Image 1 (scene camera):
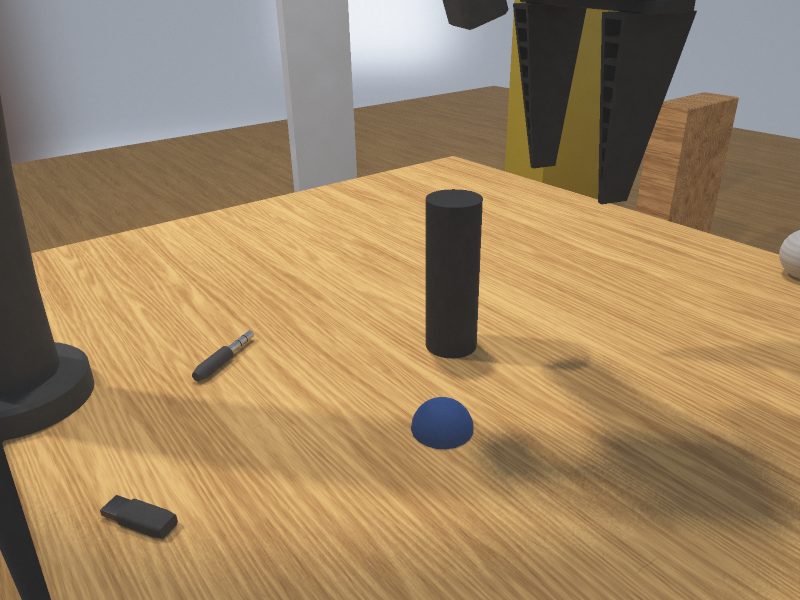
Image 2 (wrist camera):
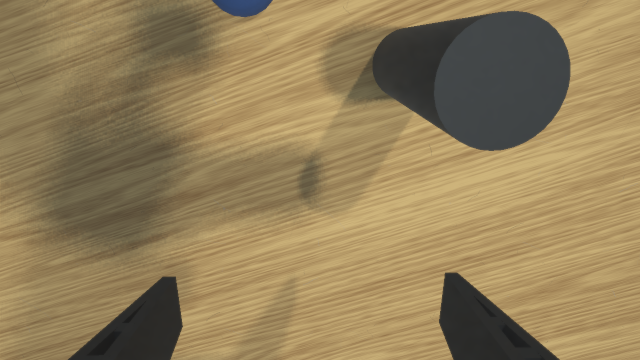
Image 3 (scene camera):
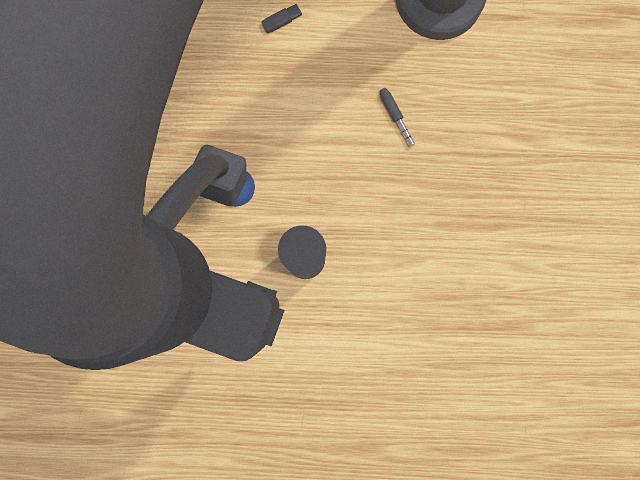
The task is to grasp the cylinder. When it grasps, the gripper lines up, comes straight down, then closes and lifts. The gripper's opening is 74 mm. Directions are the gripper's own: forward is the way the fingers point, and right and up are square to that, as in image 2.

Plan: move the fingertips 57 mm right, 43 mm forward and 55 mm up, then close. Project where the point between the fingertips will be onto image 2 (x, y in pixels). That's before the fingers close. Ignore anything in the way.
(474, 85)

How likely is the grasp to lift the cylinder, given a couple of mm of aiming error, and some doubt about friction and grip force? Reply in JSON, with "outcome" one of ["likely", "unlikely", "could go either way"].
{"outcome": "likely"}

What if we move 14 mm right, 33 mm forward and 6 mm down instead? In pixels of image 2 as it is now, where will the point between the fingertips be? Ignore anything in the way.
(349, 256)

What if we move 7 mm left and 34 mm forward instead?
(292, 241)

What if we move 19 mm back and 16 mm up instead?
(311, 289)

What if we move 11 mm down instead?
(311, 330)

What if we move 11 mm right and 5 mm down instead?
(351, 313)

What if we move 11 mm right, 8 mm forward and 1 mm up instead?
(347, 280)

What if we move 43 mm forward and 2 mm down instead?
(311, 235)

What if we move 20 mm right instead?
(381, 300)
